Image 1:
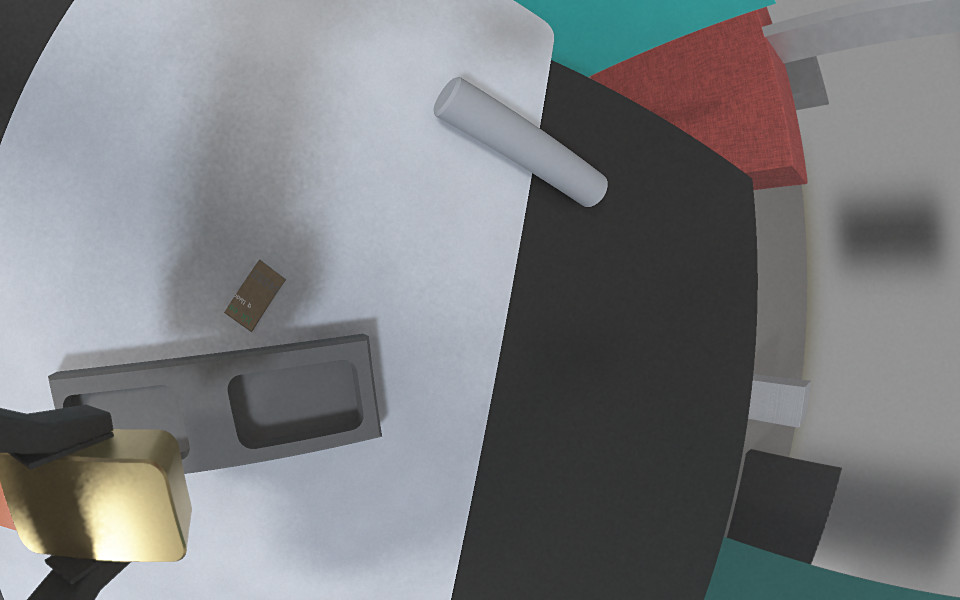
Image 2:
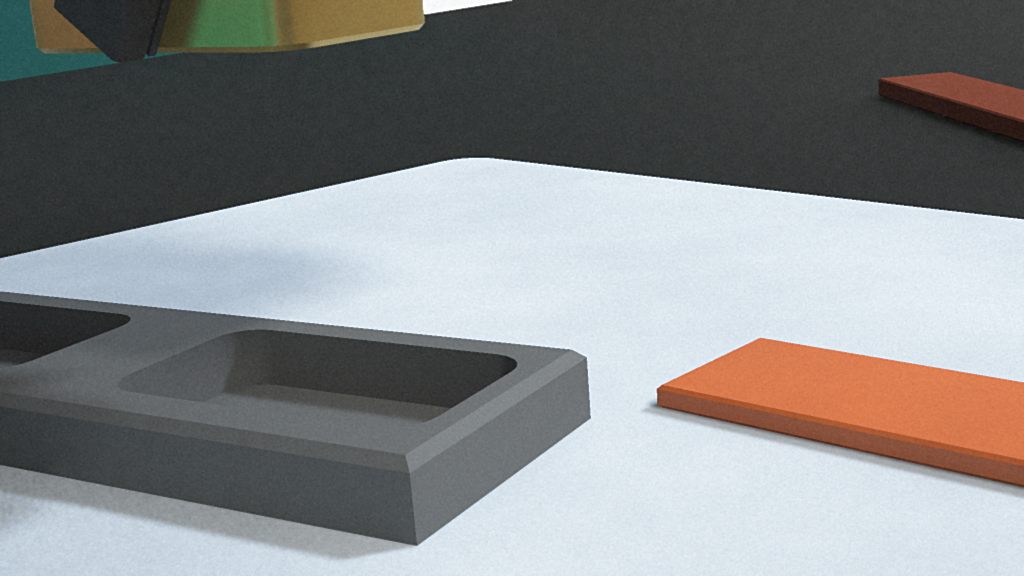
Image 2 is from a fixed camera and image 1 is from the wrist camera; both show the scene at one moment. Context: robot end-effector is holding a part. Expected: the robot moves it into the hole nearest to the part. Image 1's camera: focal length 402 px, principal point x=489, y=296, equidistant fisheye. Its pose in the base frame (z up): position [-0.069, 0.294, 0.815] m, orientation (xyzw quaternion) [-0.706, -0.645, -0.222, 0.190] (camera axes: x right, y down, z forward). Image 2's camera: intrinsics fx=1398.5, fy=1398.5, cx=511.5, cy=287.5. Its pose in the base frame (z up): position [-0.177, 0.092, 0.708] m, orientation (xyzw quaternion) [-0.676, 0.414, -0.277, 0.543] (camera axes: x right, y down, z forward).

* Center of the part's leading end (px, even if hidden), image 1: x=105, y=475
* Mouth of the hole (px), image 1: x=123, y=429
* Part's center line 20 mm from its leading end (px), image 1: x=87, y=506
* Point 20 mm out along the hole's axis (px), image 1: x=110, y=446
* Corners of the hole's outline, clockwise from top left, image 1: x=59, y=396, x=175, y=383, x=193, y=458, x=80, y=470
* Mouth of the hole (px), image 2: x=314, y=372
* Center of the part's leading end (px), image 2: x=226, y=40
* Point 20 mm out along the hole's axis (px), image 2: x=300, y=246
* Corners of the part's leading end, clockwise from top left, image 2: x=30, y=53, x=181, y=32, x=433, y=27, x=286, y=52
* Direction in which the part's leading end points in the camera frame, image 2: [0.08, 0.96, 0.26]
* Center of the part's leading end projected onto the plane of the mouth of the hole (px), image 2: x=268, y=369
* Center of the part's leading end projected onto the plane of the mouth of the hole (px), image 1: x=139, y=424

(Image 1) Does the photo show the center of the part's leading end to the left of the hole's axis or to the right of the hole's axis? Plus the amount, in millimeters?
Right, 8.3 mm

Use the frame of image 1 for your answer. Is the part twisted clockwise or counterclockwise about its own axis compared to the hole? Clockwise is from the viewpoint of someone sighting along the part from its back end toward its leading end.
Clockwise

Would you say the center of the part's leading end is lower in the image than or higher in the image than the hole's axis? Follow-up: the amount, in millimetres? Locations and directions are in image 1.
Higher, 1.8 mm

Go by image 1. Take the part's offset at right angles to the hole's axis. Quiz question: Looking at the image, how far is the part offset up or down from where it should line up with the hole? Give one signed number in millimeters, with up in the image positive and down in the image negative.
+1.8 mm

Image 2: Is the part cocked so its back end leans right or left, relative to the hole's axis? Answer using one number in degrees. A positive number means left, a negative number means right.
0
